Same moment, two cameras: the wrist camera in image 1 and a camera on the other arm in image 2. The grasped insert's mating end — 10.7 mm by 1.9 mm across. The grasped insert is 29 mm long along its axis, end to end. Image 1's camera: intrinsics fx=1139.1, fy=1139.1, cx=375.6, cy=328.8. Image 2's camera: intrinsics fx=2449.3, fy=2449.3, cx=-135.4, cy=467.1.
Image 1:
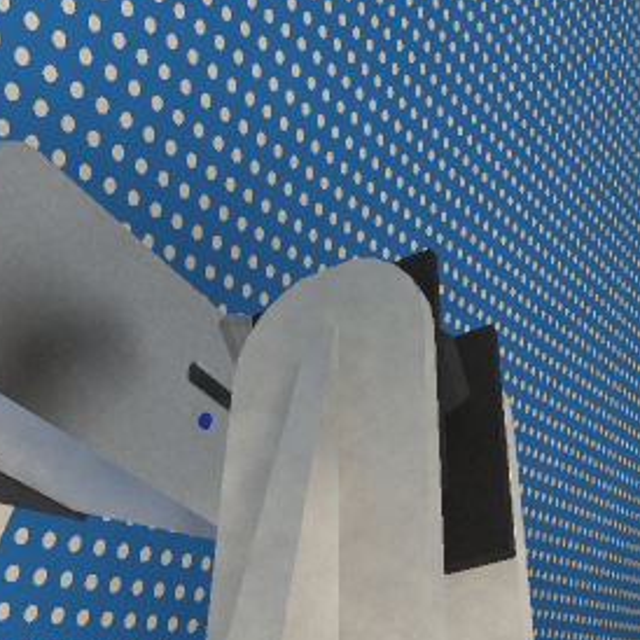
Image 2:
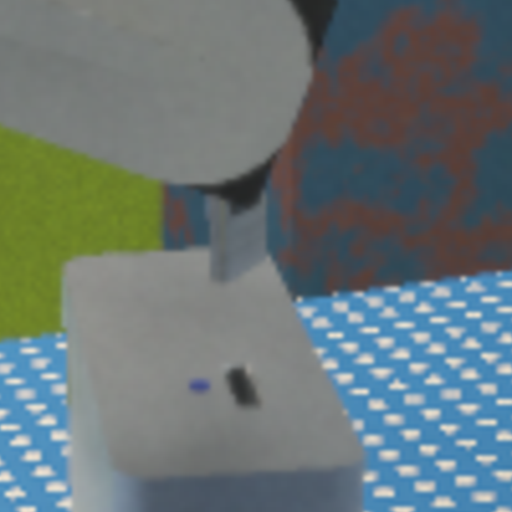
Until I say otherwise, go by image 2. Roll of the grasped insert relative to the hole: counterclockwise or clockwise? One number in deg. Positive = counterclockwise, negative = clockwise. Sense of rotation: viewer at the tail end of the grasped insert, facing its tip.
-31

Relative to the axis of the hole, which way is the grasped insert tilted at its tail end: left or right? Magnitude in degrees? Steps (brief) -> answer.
Tip at (239, 271)
10 mm back along its center line: (236, 170)
If it were straight, that would be at (238, 172)
The difference has a component of 2.8 px left
At about 10.48 px/mm, that's 2.8 / 10.48 = 0.3 mm
Its tail end leans asin(0.3 / 10) = 2° that way, so its tip points right
Final answer: 2° left

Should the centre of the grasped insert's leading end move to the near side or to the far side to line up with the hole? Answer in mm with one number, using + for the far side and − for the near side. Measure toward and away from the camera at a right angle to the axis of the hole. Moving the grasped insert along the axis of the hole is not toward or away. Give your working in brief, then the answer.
Image 2: tip at (239, 271), hole at (243, 385)
Image 1: tip at (237, 356), hole at (216, 388)
Let g be the gap along the axis, d the offset away from image 2's camera, and s the offset to the right in image 2
s ≈ -0.4 mm
In image 2 it looks 11.2 mm out along the axis: 0.93 g + 0.37 d = 11.2
In image 1 it looks 1.8 mm out along the axis: 0.77 g - 0.55 d + 0.31 s = 1.8
Solving: g = 8.6 mm, d = 8.6 mm
Final answer: -8.6

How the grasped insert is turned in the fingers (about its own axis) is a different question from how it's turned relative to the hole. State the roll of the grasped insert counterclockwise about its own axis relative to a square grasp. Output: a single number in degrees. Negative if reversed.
-27
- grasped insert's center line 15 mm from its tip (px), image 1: (341, 363)
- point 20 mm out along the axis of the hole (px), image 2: (243, 185)
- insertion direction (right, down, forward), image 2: [0.06, 0.92, 0.40]
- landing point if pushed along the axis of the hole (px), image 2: (239, 353)
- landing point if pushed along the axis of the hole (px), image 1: (178, 351)

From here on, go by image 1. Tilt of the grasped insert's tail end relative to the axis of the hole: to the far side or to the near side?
near side
